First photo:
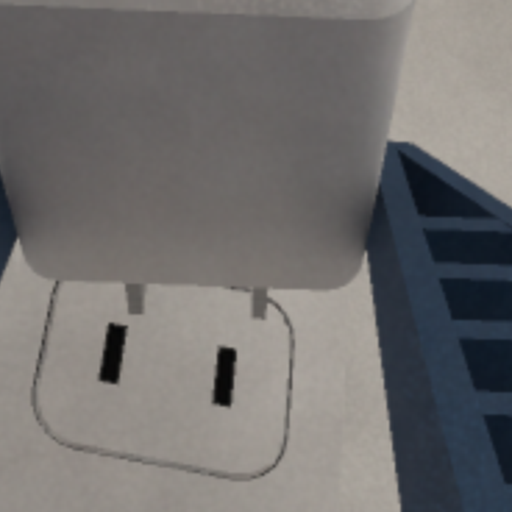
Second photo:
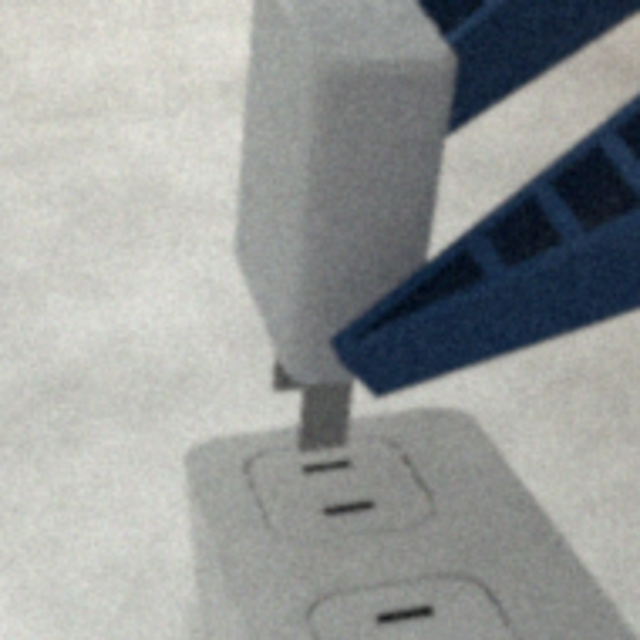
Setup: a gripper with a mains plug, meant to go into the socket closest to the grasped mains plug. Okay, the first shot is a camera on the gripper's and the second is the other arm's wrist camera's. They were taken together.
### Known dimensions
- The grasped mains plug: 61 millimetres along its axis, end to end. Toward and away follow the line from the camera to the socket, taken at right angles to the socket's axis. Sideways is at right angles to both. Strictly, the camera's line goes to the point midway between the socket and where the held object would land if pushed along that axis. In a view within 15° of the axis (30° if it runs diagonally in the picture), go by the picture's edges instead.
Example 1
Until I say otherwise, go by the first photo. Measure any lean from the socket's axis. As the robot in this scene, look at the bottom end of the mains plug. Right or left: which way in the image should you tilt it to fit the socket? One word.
left
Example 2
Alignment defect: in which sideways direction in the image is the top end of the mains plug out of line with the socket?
Left
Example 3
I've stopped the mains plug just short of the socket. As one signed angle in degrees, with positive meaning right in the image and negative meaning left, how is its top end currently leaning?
-13°
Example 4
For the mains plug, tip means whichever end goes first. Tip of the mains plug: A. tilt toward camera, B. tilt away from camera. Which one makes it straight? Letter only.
A
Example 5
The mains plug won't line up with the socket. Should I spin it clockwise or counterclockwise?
Spin it 4° clockwise.
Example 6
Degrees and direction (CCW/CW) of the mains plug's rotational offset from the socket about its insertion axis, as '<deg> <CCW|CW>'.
4 CCW
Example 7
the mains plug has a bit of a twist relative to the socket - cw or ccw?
ccw
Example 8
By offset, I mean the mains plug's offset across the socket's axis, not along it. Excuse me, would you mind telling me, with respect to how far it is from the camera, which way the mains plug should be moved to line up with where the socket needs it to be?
Nearer the camera
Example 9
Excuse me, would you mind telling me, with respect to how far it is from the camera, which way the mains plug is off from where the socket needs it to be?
Too far from the camera
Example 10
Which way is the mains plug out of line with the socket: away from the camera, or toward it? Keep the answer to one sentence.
It is out of line away from the camera.
